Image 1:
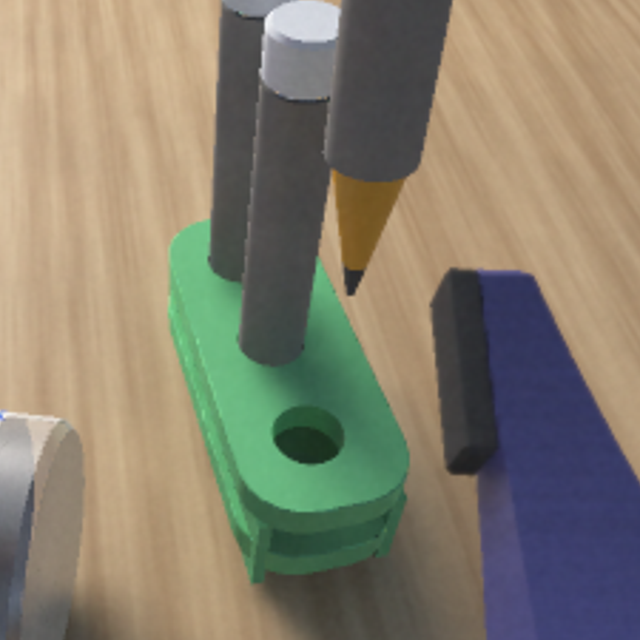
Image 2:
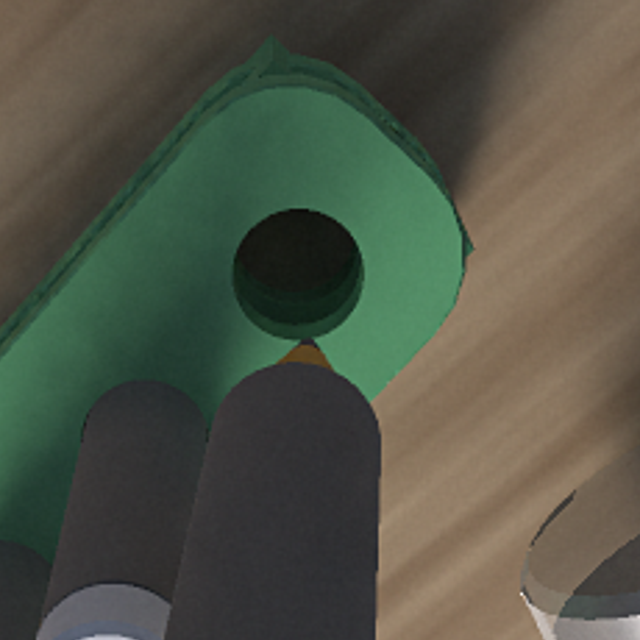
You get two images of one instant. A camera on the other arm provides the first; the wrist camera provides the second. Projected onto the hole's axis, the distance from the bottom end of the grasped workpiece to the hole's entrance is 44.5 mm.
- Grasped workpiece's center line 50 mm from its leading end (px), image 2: [283, 537]

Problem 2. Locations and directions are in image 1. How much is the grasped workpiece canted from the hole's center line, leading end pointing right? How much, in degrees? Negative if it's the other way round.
+2

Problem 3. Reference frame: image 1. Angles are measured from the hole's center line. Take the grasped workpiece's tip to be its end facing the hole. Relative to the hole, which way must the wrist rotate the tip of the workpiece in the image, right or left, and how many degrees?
Left, 2 degrees
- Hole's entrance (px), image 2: [298, 275]
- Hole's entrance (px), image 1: [308, 434]

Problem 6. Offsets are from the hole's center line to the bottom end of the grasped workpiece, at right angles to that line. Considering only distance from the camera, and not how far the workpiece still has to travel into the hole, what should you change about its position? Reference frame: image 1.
Move it farther from the camera

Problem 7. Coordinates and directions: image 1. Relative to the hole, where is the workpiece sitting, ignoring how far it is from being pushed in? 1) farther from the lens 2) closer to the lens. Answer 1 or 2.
2
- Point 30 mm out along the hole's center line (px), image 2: [304, 337]
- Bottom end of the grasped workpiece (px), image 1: [350, 293]
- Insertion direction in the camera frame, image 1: [0.00, 0.65, 0.76]

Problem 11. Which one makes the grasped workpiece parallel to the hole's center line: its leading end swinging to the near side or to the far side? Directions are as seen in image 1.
Far side
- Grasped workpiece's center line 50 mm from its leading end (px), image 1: [392, 23]
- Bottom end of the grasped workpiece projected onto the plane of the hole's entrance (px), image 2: [298, 251]
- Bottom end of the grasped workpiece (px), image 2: [308, 345]
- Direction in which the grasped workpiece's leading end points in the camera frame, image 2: [0.06, -0.46, 0.88]
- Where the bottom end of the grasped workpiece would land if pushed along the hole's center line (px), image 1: [320, 440]

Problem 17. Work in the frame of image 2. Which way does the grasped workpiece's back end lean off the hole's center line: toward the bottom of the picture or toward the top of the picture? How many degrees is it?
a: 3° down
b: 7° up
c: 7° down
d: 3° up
a

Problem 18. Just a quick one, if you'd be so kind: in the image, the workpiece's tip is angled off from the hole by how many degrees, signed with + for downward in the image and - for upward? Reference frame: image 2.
-3°
